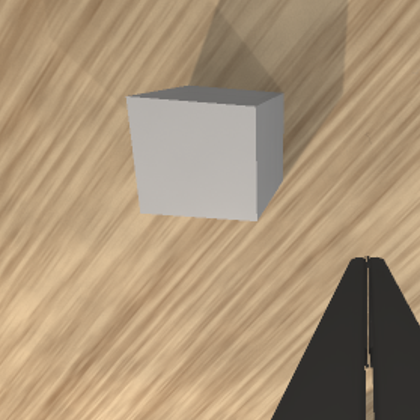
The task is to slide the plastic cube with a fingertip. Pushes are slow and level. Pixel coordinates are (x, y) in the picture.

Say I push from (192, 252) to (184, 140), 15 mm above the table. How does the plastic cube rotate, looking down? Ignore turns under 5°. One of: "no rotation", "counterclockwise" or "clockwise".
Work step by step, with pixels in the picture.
In the picture, it goes mostly up.
The center of mass is at (219, 146). Projected to the push's height, it's at (227, 141).
The push's line passes left of the center of mass.
Pushing up, left of the center of mass, turns it clockwise.
Answer: clockwise
